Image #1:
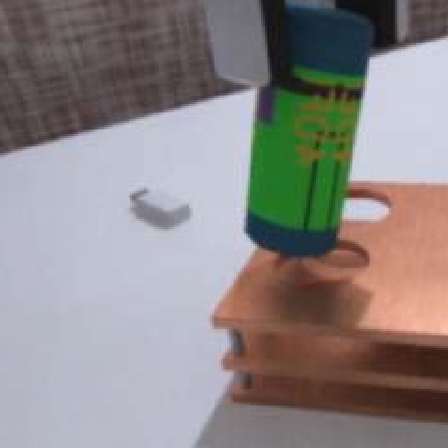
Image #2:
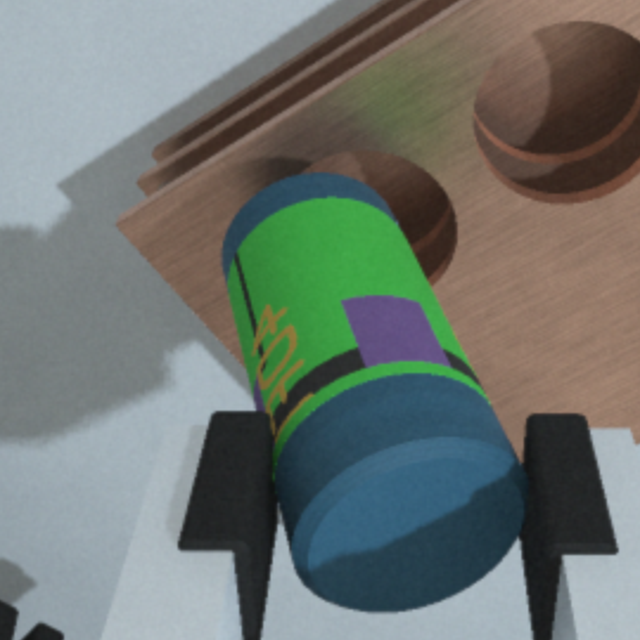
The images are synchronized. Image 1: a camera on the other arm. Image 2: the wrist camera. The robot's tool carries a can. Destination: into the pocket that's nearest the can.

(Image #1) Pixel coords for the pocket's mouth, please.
(321, 261)
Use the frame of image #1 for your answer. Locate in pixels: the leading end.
(290, 241)
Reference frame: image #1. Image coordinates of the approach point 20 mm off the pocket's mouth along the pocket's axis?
(316, 215)
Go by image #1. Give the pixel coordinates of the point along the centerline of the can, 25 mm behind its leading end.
(299, 176)
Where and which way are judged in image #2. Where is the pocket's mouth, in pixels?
(366, 234)
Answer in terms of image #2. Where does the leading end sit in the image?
(309, 245)
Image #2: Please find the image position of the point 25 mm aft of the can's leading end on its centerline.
(336, 318)
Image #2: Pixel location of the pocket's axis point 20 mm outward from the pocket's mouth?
(362, 282)
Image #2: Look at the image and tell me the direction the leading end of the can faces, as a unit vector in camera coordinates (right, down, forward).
[-0.27, -0.56, 0.78]
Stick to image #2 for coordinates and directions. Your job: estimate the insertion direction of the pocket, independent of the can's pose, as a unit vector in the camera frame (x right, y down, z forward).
[0.01, -0.52, 0.85]
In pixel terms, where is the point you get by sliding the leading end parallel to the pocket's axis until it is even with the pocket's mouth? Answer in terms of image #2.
(313, 217)
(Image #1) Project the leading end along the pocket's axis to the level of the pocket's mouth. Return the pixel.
(294, 269)
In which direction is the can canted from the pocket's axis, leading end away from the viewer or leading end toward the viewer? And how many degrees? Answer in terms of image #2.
2° toward
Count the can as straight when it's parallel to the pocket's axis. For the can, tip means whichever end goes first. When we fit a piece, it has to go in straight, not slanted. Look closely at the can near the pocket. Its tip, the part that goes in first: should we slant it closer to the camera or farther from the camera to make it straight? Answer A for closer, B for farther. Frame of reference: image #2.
B
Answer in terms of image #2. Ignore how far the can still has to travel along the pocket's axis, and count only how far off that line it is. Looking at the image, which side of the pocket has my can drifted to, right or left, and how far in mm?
Left, 11.6 mm
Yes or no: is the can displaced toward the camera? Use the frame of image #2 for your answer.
Yes
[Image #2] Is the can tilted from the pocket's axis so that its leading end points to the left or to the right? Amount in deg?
16° left
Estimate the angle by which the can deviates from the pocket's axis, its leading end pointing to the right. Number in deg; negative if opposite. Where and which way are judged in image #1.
-15
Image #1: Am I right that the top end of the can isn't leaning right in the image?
No
